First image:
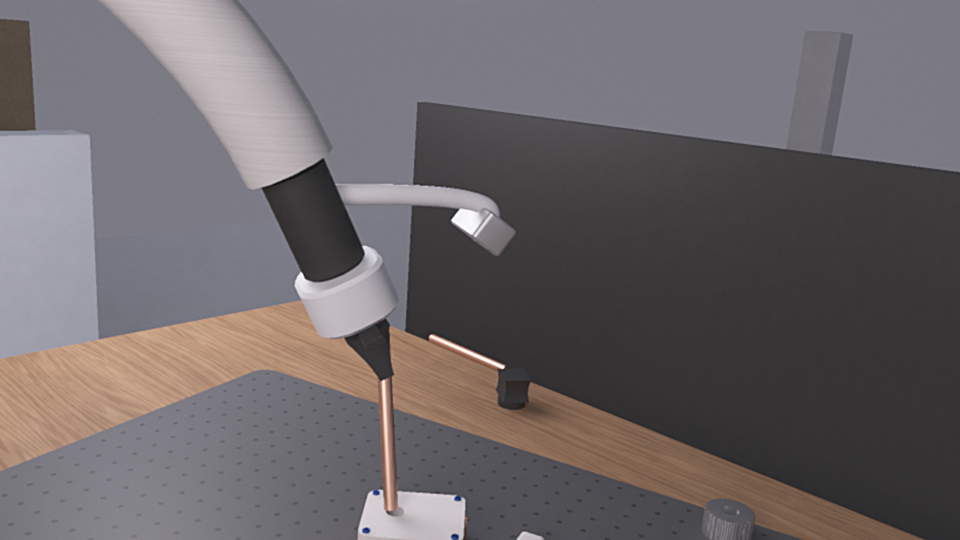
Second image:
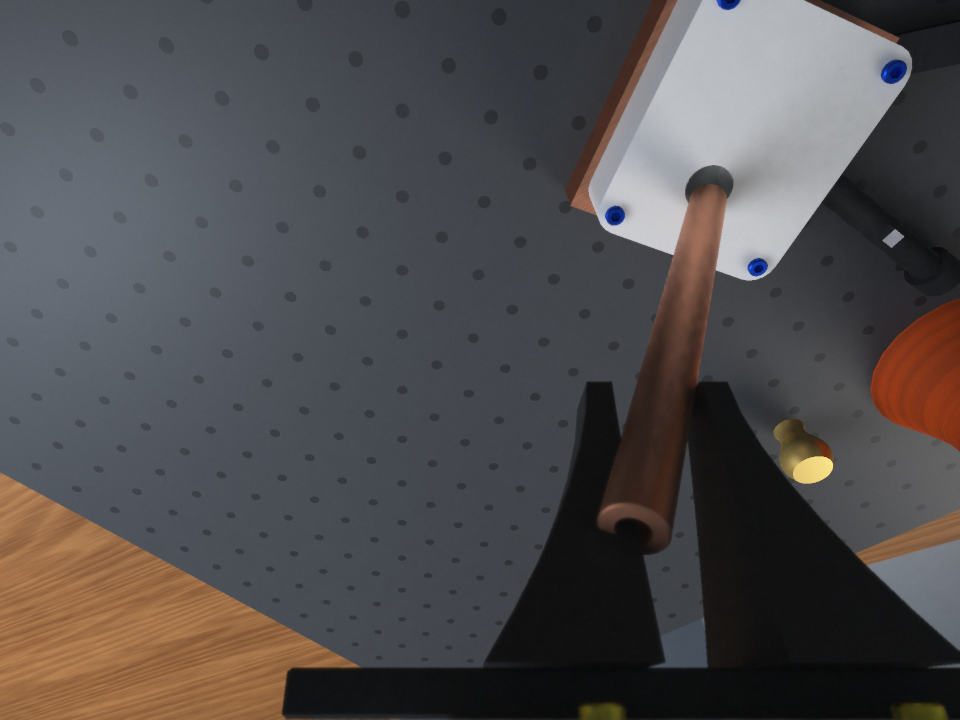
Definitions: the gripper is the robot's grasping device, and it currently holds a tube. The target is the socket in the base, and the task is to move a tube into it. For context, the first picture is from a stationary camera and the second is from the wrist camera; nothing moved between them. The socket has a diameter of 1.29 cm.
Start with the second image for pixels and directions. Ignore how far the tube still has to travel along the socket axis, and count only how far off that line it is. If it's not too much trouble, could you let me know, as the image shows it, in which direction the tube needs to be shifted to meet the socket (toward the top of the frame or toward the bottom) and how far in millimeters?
Toward the top of the frame, 3.1 mm
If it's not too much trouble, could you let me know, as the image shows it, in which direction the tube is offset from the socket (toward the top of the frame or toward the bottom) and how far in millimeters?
Toward the bottom of the frame, 3.1 mm
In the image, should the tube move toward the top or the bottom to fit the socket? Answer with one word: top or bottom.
top
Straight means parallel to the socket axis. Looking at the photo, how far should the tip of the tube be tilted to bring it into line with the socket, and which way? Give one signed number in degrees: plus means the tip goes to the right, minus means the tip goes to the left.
-21°
